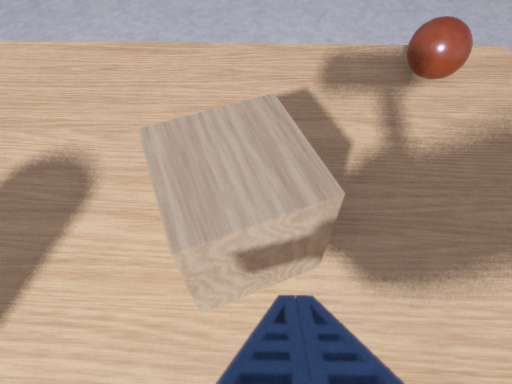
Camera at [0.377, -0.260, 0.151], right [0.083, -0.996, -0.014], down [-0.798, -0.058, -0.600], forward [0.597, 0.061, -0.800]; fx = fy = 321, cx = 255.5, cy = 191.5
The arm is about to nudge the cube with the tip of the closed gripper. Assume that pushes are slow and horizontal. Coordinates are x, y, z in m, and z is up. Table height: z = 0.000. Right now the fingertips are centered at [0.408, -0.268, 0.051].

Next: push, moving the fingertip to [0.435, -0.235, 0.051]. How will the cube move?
It slides, and turns clockwise by about 20° (seen from above).

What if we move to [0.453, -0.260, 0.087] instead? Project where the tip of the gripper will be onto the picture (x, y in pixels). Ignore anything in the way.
[279, 117]

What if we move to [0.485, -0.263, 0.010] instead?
[281, 189]

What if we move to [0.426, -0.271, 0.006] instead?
[293, 299]
